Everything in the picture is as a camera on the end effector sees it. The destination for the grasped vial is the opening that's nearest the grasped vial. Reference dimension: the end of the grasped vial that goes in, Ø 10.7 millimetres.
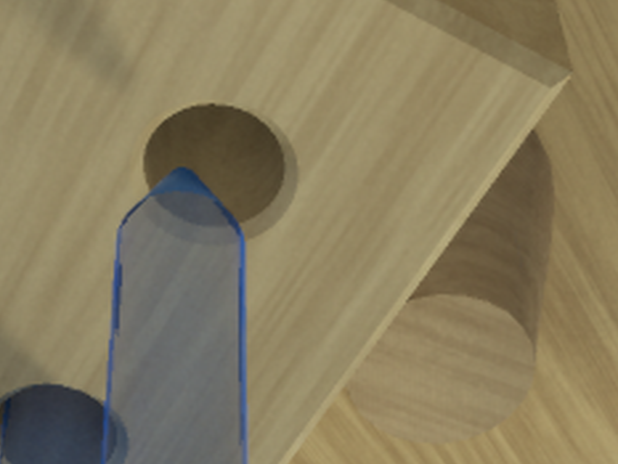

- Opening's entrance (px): (214, 174)
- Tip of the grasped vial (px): (182, 180)
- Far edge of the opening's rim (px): (212, 234)
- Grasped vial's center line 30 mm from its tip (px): (176, 406)
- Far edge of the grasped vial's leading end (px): (182, 193)
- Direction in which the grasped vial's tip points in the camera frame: [-0.05, -0.75, 0.66]
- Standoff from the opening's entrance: 4.4 mm
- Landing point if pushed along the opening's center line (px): (183, 152)
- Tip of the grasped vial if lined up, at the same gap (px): (213, 203)
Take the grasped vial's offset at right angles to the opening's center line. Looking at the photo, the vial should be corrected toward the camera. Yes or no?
No
